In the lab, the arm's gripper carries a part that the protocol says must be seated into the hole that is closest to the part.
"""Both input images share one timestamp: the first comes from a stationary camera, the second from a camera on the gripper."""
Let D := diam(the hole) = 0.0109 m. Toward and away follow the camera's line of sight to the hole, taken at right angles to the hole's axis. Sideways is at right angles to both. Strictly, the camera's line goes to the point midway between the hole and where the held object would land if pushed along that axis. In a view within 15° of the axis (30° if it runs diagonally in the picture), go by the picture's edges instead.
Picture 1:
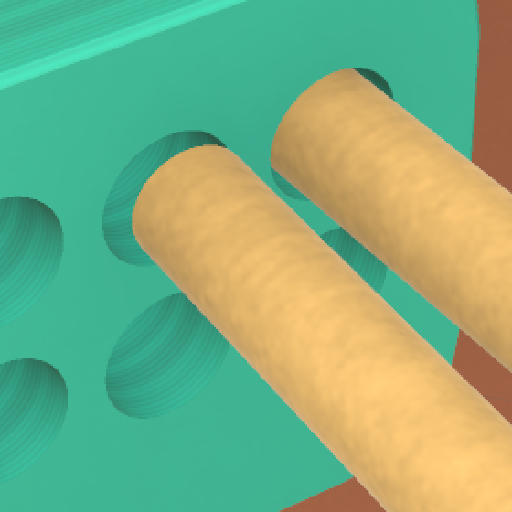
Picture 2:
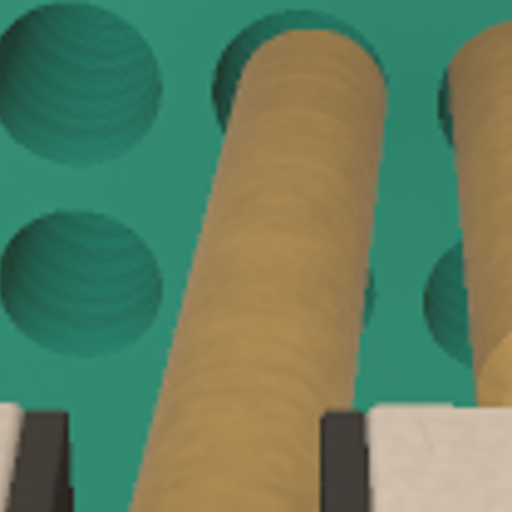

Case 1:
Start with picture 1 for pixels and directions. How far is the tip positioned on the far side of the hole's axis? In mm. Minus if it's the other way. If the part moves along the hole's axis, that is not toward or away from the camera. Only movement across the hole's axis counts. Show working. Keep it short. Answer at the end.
Picture 1: tip at (181, 193), hole at (168, 198)
Picture 2: tip at (313, 91), hole at (299, 94)
Let g be the gap along the axis, d the offset away from picture 1's camera, and s the offset downward in picture 1
s ≈ -0.9 mm
In picture 1 it looks 0.4 mm out along the axis: 0.74 g + 0.67 d = 0.4
In picture 2 it looks 0.8 mm across the axis (right is positive): 0.61 d - 0.79 s = 0.8
Solving: g = 0.4 mm, d = 0.1 mm
So: 0.1
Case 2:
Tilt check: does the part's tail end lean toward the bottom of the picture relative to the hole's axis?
Yes
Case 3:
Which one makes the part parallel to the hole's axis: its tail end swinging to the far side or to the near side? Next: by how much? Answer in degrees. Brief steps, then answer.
Tip at (181, 193)
30 mm back along its center line: (423, 441)
If it were straight, that would be at (446, 432)
The difference has a component of 10.2 px to the near side
At about 9.51 px/mm, that's 10.2 / 9.51 = 1.1 mm
Its tail end leans asin(1.1 / 30) = 2° that way, so its tip points to the far side
So: Far side, 2°
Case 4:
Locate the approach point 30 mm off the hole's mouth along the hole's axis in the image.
(431, 438)
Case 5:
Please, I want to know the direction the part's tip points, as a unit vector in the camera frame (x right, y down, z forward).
[-0.45, -0.48, 0.75]
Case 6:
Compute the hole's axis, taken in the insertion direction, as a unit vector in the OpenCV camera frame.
[-0.51, -0.47, 0.73]
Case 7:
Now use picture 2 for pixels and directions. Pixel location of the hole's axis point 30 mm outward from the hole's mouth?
(286, 339)
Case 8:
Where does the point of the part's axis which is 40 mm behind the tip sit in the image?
(248, 443)
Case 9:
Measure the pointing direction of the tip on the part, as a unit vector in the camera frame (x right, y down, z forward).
[0.10, -0.55, 0.83]
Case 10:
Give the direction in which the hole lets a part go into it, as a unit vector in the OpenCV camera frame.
[0.04, -0.55, 0.83]
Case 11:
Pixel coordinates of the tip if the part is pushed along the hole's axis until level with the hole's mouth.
(313, 89)
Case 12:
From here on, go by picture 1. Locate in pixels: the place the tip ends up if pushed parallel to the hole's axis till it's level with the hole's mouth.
(178, 191)
